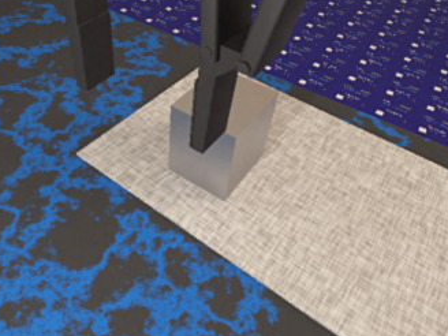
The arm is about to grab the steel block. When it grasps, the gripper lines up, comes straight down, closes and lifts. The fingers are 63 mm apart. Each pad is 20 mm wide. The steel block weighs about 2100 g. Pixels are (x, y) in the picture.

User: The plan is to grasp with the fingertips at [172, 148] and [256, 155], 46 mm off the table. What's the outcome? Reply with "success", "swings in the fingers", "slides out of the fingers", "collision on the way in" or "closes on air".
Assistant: slides out of the fingers
